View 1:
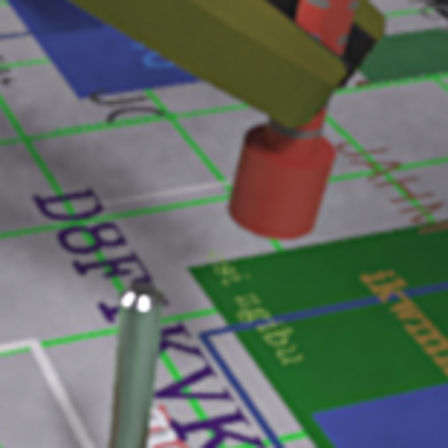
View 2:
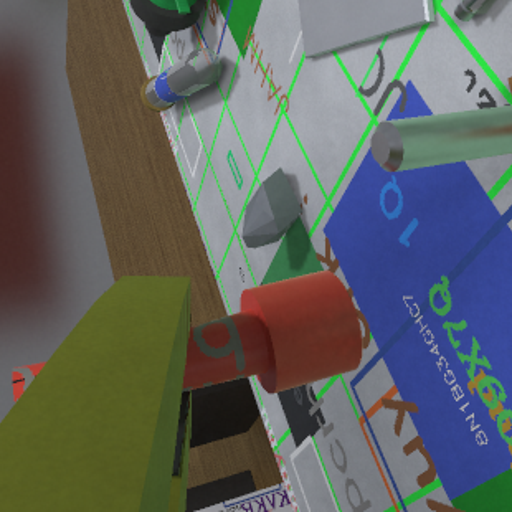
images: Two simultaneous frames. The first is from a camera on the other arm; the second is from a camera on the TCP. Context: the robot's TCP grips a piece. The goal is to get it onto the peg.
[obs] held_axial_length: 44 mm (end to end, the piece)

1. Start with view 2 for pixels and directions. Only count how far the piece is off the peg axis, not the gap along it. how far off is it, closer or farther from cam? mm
farther, 18.5 mm
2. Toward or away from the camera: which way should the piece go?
Toward the camera
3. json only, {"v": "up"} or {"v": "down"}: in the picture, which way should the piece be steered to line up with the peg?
{"v": "up"}
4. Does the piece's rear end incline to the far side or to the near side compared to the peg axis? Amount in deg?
Far side, 4.9°
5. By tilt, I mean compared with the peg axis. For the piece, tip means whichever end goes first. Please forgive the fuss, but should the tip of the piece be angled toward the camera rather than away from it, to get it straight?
No
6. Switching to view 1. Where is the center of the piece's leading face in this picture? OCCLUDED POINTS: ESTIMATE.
(270, 216)
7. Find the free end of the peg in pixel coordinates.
(142, 289)
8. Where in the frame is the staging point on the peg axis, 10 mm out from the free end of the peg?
(148, 231)
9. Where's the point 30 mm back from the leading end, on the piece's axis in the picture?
(320, 33)
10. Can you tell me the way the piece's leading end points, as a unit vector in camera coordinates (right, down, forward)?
[-0.11, 0.75, 0.65]
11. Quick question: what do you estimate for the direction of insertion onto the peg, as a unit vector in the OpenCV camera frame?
[-0.02, 0.74, 0.67]
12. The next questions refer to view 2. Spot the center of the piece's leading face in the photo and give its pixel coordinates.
(339, 319)
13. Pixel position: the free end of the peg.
(379, 147)
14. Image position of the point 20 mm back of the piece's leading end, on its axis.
(205, 354)
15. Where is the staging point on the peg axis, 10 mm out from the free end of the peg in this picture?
(308, 157)
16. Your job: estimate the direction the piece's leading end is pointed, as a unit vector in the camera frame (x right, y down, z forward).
[0.95, -0.15, 0.27]
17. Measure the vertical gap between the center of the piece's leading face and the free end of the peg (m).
0.0011 m
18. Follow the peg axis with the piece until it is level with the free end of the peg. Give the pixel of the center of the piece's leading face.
(346, 317)
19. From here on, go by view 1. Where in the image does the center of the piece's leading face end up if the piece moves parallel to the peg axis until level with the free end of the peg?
(269, 222)
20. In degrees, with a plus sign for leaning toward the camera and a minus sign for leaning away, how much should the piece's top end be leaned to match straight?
+2.0°
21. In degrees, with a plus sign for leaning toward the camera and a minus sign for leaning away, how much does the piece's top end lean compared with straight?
-2.0°
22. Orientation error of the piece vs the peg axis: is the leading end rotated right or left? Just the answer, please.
Left
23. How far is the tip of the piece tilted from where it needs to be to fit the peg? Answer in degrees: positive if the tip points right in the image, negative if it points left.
-4.8°
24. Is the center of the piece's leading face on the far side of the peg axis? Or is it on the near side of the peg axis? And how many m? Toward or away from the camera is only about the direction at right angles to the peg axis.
Far side, 0.0216 m
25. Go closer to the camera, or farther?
Closer.
